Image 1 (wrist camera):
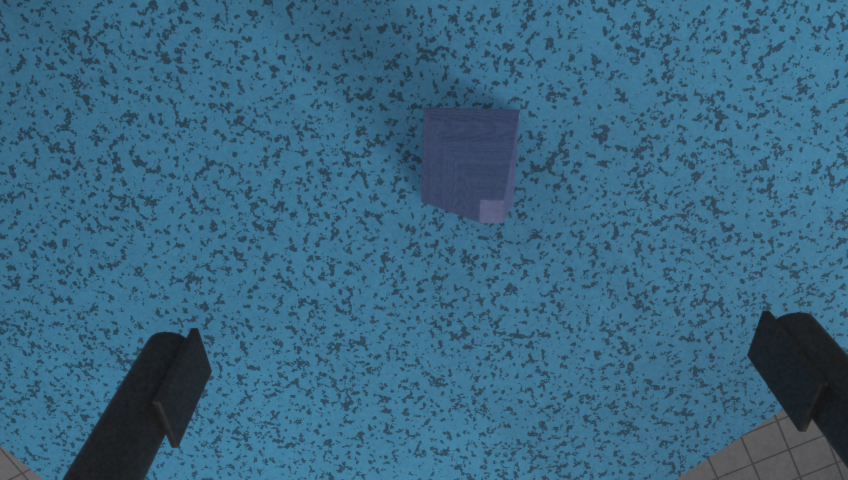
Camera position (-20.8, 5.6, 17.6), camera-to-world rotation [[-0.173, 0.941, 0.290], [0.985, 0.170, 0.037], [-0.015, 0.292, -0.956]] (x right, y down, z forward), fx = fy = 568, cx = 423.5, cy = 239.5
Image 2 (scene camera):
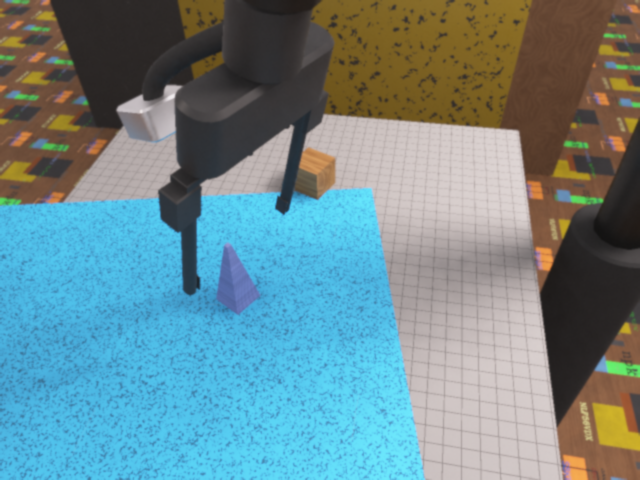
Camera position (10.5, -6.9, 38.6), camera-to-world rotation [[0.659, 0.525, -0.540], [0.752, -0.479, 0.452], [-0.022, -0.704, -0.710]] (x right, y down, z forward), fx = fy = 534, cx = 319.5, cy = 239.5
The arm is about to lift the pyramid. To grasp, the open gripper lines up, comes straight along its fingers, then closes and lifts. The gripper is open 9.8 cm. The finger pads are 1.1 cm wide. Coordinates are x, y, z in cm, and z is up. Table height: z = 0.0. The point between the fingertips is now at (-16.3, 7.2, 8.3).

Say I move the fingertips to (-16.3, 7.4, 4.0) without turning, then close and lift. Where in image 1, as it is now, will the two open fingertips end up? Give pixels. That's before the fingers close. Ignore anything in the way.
(277, 269) and (665, 256)

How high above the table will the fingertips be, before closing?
4.0 cm

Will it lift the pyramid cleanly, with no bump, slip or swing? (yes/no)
no
